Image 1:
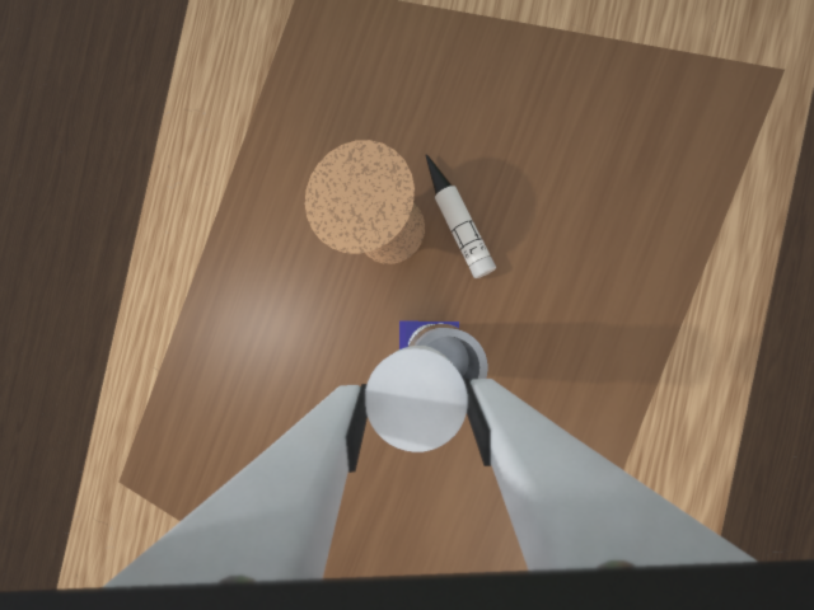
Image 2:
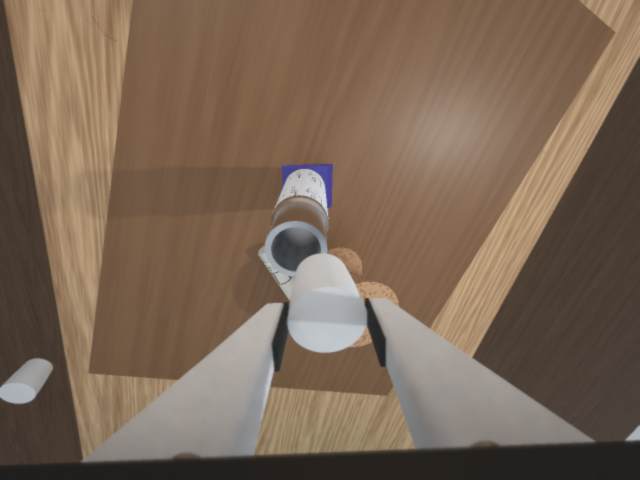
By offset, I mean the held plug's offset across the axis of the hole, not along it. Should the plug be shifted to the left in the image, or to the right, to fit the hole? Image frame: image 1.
It should be shifted to the right.
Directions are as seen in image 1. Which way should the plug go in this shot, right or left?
It should go right.
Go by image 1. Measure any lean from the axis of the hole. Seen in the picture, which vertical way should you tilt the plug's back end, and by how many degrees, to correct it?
Up, 2.7°
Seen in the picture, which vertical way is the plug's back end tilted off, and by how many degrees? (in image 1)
Down, 2.7°
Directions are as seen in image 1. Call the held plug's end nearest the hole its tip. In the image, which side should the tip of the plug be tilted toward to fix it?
Left
